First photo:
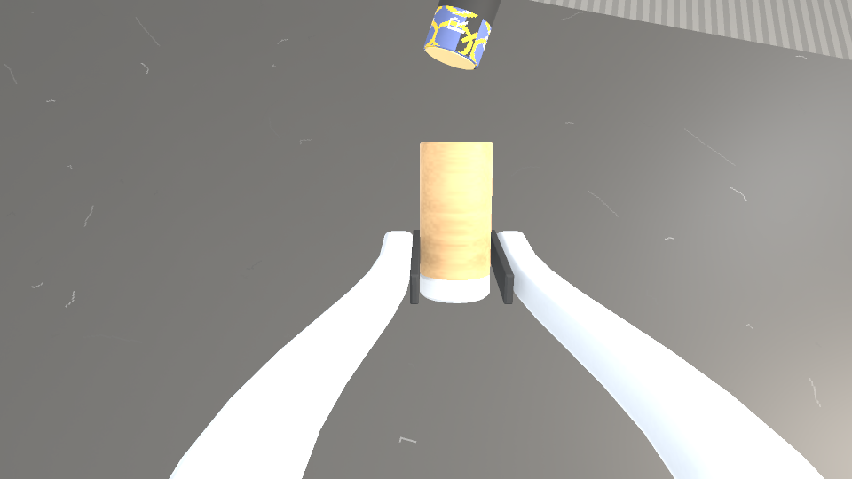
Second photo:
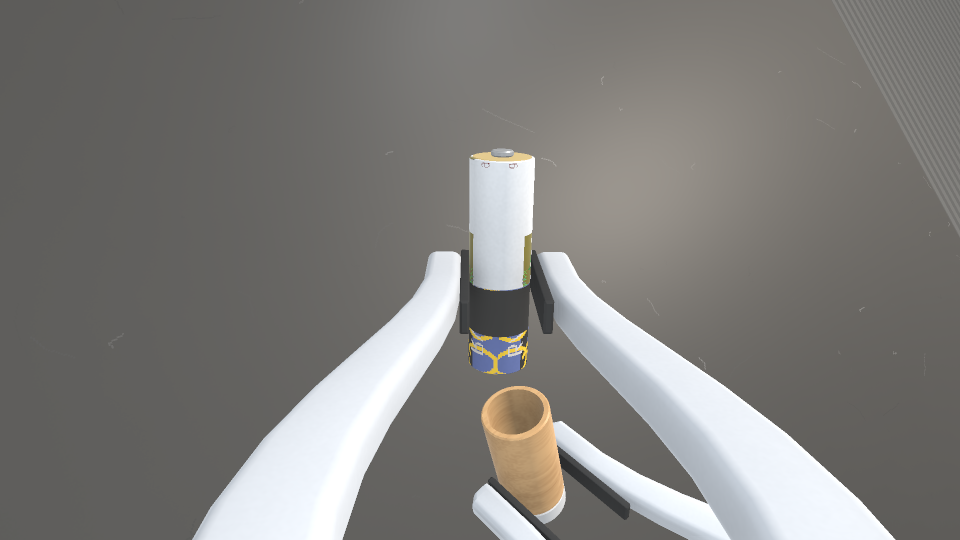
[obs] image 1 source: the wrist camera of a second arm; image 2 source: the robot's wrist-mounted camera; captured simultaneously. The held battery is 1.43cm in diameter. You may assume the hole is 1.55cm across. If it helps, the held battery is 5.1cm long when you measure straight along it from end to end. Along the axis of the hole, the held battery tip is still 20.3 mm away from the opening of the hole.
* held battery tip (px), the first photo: (450, 59)
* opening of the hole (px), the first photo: (456, 142)
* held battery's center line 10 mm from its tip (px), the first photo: (463, 19)
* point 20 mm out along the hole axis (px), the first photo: (457, 60)
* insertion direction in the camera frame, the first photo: [0.00, 0.98, 0.18]
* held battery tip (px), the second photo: (497, 361)
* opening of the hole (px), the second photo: (515, 411)
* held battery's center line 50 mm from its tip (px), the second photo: (502, 156)
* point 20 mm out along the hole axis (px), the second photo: (502, 357)
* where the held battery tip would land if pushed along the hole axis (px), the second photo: (510, 415)
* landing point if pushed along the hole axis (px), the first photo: (449, 142)
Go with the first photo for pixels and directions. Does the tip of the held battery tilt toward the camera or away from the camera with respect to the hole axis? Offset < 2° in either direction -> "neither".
toward
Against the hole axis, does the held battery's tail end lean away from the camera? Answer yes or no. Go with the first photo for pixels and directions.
yes
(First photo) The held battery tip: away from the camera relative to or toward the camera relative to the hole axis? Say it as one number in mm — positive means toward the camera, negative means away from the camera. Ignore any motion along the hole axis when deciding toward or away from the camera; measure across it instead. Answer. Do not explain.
0.3
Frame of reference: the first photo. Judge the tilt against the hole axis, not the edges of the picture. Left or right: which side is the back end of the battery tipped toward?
Right
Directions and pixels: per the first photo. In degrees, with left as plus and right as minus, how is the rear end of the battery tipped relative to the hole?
-19°
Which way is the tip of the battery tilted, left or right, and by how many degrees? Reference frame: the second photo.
Left, 13 degrees
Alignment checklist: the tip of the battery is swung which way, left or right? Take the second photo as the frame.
left
